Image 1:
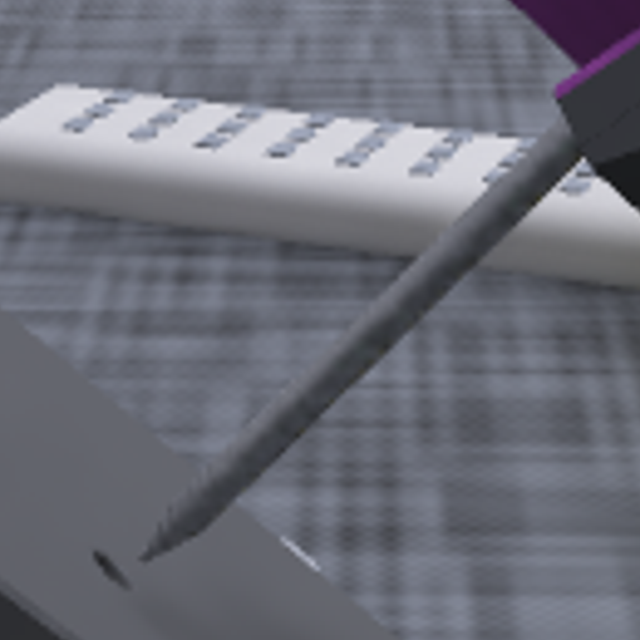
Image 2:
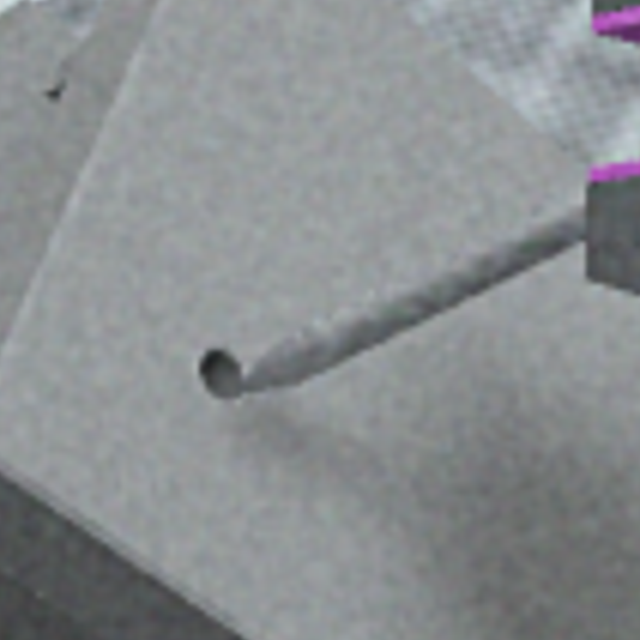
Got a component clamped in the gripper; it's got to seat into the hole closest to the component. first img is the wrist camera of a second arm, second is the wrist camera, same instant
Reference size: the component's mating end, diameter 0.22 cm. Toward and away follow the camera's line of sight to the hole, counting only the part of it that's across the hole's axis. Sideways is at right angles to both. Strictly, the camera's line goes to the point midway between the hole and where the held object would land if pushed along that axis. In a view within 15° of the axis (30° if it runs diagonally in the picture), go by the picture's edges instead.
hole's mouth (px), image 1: [113, 569]
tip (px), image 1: [142, 560]
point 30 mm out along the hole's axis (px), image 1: [537, 151]
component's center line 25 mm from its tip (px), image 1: [499, 210]
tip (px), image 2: [238, 389]
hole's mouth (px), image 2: [224, 375]
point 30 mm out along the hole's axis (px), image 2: [633, 164]
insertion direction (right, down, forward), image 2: [-0.73, 0.25, 0.64]
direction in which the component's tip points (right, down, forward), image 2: [-0.73, 0.25, 0.64]
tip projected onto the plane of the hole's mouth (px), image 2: [216, 400]
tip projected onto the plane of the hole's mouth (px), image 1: [117, 585]
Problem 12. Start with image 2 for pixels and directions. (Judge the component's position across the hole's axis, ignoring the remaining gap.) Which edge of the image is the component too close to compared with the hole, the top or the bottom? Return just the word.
bottom
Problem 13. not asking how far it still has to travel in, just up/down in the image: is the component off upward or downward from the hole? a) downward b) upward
a
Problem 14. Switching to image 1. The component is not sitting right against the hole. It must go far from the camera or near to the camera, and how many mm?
Far from the camera, by 1.4 mm.
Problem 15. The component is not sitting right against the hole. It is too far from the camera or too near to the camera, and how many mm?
Too near to the camera, by 1.4 mm.
